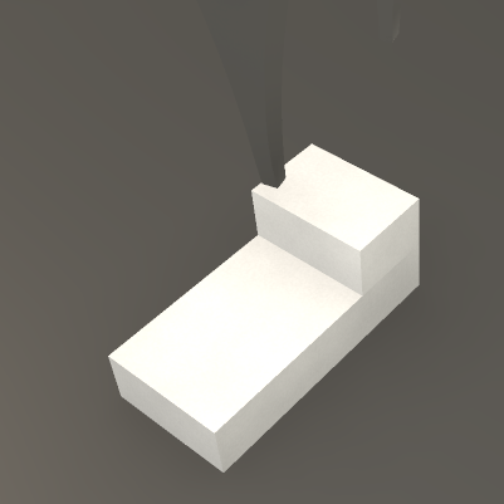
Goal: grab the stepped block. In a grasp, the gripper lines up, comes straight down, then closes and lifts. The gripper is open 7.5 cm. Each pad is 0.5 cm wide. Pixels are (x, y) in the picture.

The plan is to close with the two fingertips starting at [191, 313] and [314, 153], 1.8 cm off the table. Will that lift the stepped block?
No.
